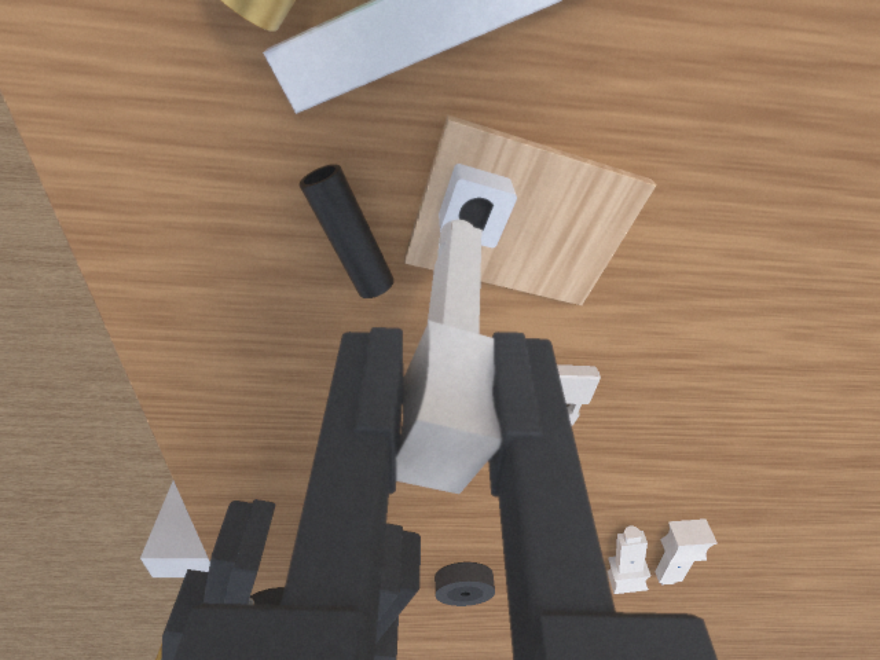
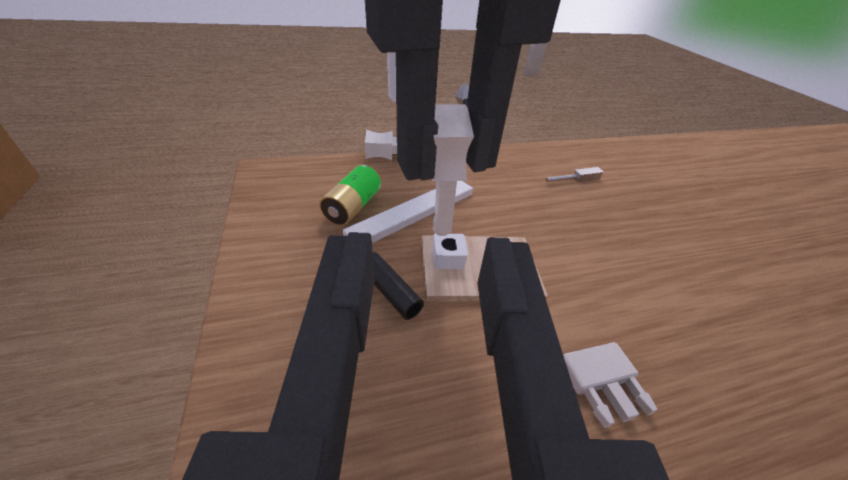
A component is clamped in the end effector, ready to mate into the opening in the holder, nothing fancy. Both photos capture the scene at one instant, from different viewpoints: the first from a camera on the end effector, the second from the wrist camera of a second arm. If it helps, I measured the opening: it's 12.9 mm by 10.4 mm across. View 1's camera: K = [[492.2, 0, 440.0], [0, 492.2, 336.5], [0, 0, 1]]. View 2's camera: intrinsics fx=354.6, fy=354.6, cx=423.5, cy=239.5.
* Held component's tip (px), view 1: [458, 234]
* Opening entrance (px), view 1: [477, 215]
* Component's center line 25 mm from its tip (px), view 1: [454, 287]
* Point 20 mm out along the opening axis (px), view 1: [484, 245]
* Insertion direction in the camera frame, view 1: [-0.04, -0.66, 0.75]
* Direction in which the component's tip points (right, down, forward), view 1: [0.07, -0.74, 0.67]
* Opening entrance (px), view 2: [450, 244]
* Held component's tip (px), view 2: [442, 229]
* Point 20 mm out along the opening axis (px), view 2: [454, 221]
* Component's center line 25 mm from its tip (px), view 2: [444, 201]
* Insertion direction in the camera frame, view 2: [-0.08, 0.73, 0.68]
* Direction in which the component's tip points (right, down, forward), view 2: [-0.01, 0.62, 0.78]
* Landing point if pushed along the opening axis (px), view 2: [439, 245]
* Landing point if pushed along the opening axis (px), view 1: [455, 213]

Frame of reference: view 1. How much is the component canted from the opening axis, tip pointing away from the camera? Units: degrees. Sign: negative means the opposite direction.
-6

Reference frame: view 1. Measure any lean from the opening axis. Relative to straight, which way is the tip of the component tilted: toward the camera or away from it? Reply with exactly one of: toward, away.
toward

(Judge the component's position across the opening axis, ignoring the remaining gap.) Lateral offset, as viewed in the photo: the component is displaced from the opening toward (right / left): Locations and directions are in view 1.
Left

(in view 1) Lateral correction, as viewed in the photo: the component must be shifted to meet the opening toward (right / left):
Right

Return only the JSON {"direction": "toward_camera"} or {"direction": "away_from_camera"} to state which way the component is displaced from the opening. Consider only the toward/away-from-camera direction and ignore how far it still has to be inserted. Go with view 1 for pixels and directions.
{"direction": "toward_camera"}

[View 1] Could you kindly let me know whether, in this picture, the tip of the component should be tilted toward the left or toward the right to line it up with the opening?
The tip should be tilted toward the left.
